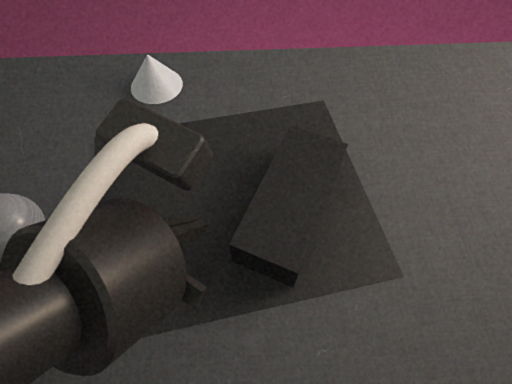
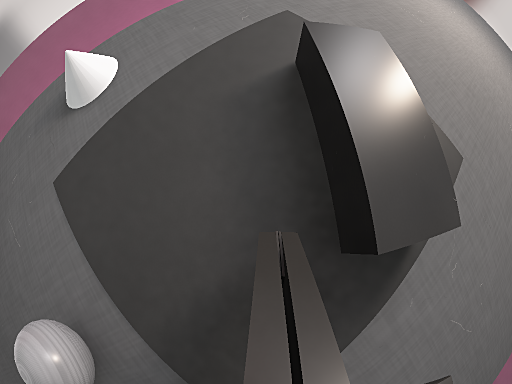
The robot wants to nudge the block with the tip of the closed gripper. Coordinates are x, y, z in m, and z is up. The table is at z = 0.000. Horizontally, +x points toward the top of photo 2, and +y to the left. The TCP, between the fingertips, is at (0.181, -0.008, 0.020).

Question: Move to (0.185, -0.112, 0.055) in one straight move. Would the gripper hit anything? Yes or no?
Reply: Yes
